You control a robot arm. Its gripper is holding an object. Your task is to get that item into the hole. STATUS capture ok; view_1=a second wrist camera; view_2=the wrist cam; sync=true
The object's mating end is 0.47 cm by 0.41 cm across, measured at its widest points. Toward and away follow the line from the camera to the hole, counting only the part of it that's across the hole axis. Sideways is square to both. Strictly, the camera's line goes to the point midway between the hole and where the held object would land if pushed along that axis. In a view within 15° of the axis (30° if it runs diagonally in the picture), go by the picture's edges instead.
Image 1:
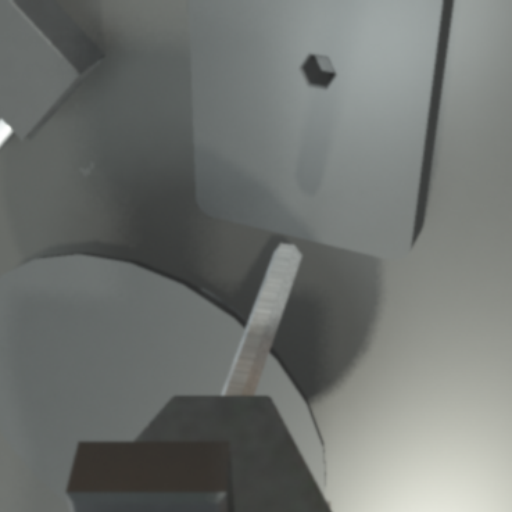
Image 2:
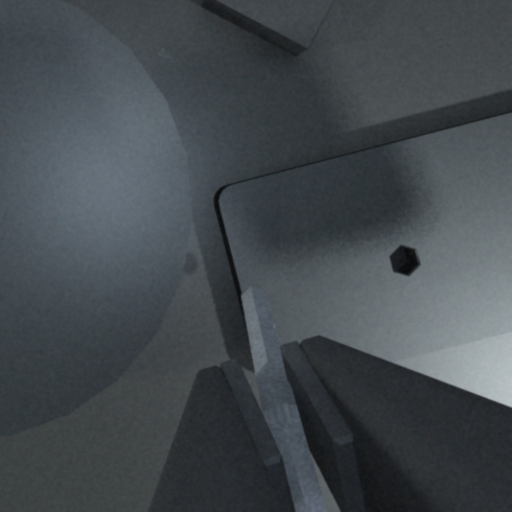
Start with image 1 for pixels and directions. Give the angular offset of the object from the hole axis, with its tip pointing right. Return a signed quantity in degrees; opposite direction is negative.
-11

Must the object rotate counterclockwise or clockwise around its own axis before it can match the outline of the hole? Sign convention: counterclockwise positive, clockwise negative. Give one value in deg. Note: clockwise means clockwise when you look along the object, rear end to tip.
-2

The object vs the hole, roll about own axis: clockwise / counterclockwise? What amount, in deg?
2 deg counterclockwise

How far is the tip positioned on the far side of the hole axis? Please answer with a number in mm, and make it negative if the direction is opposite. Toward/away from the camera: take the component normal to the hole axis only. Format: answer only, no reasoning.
25.7

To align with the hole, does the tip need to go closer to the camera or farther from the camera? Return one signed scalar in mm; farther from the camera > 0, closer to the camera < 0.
-25.7

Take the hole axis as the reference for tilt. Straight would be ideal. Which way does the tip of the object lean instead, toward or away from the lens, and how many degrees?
Toward the lens, 3°

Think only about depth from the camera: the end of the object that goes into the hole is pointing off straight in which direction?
Toward the camera
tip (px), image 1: (288, 252)
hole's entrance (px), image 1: (317, 71)
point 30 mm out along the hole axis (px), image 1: (236, 160)
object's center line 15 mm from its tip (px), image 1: (265, 316)
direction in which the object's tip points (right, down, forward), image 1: [0.25, -0.71, 0.65]
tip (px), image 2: (254, 298)
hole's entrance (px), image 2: (405, 260)
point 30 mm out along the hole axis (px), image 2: (484, 280)
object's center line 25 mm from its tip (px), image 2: (266, 352)
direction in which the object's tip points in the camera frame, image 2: [0.13, -0.19, 0.97]
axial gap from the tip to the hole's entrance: 6.4 mm
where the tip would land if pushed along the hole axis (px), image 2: (247, 293)
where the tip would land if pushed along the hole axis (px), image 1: (302, 233)
